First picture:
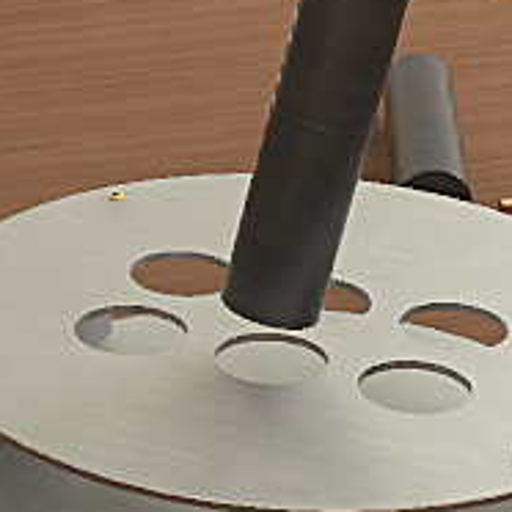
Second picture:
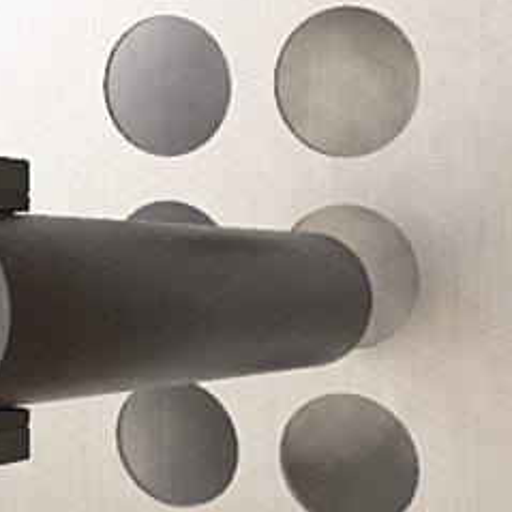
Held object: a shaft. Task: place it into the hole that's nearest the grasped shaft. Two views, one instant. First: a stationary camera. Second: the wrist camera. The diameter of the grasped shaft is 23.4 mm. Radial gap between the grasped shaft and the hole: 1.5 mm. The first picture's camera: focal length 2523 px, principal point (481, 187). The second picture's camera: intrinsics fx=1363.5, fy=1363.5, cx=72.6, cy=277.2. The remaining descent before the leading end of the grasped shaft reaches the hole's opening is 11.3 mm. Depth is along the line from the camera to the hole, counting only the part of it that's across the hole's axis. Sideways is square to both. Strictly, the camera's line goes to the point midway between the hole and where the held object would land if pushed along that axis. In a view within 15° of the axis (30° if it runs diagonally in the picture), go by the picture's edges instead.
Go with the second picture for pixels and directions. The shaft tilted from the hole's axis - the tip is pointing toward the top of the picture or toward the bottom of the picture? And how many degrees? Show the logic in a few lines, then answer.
Tip at (308, 299)
50 mm back along its center line: (161, 304)
If it were straight, that would be at (190, 364)
The difference has a component of 66.2 px toward the top of the picture
At about 7.04 px/mm, that's 66.2 / 7.04 = 9.4 mm
Its rear end leans asin(9.4 / 50) = 11° that way, so its tip points toward the bottom of the picture
Answer: 11° down

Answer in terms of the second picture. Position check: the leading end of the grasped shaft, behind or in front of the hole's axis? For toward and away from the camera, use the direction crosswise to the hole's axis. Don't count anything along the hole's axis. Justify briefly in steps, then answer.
The second picture: tip at (308, 299), hole at (346, 277)
The first picture: tip at (269, 306), hole at (271, 357)
Let g be the gap along the axis, d the offset away from the second picture's camera, and s the offset downward in the second picture
s ≈ 0.3 mm
In the second picture it looks 7.6 mm out along the axis: 0.35 g + 0.94 d = 7.6
In the first picture it looks 11.7 mm out along the axis: 0.89 g + 0.44 d - 0.1 s = 11.7
Solving: g = 11.3 mm, d = 3.9 mm
Answer: Behind

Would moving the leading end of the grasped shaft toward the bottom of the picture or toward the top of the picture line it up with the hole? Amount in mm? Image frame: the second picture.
0.3 mm up
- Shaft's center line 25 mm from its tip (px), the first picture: (296, 208)
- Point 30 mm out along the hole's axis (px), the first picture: (279, 239)
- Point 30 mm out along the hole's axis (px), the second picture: (288, 308)
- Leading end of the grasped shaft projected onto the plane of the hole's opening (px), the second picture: (329, 288)
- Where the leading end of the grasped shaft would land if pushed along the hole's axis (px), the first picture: (267, 350)

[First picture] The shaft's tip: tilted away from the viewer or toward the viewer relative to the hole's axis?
Toward

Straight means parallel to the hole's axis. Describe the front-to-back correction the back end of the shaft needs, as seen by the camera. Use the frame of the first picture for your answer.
Leaning toward the camera
